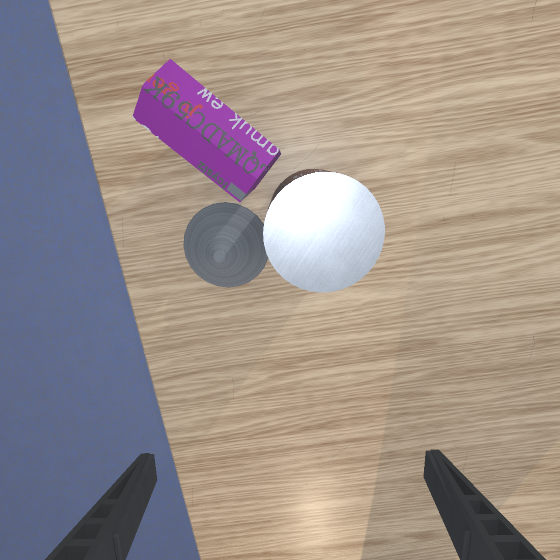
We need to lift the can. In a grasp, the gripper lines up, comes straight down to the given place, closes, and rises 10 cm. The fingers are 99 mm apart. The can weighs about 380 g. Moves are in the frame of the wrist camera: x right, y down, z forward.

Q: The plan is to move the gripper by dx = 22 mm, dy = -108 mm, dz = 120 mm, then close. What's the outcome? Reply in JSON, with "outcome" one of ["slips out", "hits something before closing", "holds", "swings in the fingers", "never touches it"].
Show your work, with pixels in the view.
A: Open fingertips: (244, 220) and (395, 217)
Their height above the table: 87 mm
Way in: clear.
The fingers overlap it by 23 mm from their tips.
Width at the pads: 73 mm
Once gripped, the pads press on it head-on.
Weight: about 380 g
Center of mass: (316, 221), 6 mm horizontally from the middle of where it's gripped
The pads can hold that.
Answer: {"outcome": "holds"}
